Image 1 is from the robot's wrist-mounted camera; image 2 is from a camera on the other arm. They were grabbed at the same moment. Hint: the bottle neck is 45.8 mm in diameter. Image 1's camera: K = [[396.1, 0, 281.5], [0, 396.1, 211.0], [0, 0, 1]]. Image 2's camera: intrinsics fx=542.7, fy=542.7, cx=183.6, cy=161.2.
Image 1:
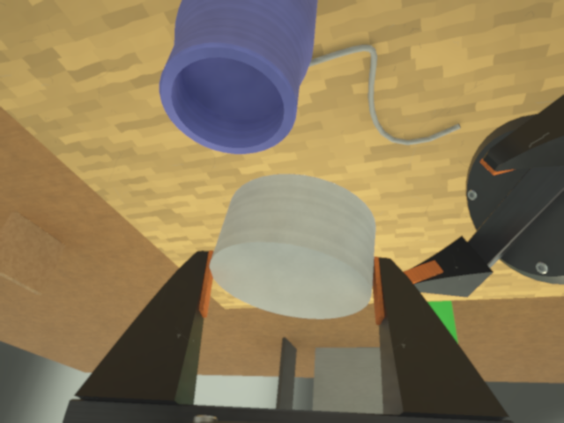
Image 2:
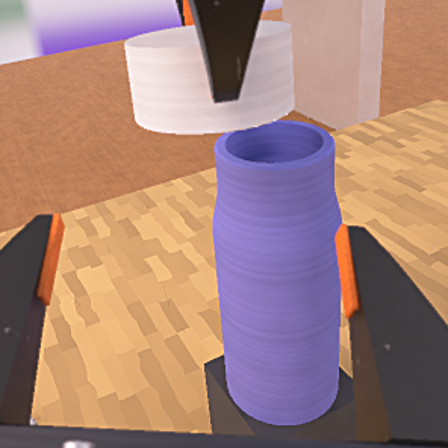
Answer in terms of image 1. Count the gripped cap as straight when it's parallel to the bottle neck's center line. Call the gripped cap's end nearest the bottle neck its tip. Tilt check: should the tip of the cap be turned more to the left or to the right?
left
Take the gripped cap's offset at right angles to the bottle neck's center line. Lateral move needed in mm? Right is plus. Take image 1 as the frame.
-30 mm
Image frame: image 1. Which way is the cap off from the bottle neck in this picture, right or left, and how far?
Right, 30 mm
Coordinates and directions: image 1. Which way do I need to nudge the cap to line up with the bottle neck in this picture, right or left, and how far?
Left, 30 mm
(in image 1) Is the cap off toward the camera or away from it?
away
